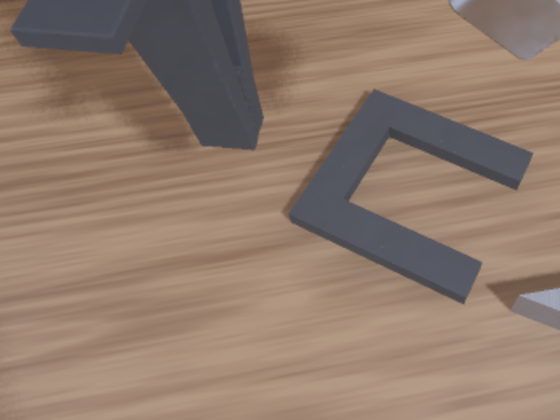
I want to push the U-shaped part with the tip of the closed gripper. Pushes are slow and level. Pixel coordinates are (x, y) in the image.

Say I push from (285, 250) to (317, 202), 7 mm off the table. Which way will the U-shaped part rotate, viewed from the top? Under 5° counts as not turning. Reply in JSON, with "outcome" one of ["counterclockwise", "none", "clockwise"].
{"outcome": "clockwise"}
